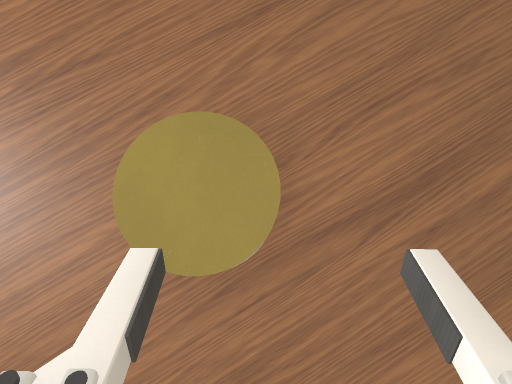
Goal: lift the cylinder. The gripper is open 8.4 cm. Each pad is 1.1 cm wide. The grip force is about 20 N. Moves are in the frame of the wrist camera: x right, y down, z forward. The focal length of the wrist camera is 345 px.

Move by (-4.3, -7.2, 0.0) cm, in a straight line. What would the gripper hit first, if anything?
Nothing

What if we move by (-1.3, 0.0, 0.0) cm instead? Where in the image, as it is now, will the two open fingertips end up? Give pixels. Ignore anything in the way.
(126, 260) and (365, 261)

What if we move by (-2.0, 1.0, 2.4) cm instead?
(130, 271) and (330, 272)
